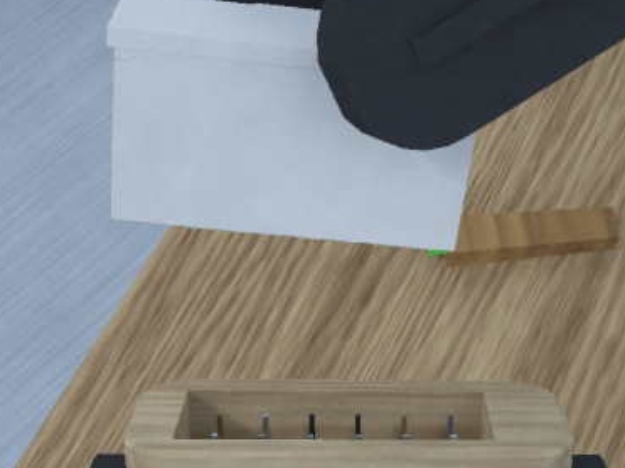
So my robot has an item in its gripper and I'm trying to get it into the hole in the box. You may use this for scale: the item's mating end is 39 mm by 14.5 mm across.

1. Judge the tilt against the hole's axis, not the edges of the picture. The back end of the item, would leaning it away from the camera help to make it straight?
Yes
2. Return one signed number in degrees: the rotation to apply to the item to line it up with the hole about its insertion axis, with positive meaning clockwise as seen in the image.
3
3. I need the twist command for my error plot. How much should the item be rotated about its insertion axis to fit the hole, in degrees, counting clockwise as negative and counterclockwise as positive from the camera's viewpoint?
-3°
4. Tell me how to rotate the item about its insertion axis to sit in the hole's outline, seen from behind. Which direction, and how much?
Clockwise, 3 degrees
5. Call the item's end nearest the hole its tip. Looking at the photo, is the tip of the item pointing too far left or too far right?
It's pointing too far left.
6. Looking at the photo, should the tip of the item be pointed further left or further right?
It should be pointed further right.
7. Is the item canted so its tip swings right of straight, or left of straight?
Left
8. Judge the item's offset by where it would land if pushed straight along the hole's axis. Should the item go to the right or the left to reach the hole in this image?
The right
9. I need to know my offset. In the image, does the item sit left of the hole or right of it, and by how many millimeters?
Left of it, 6 mm
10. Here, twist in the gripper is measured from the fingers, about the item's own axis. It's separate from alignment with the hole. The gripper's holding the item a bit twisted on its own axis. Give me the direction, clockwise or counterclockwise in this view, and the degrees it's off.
Clockwise, 24°
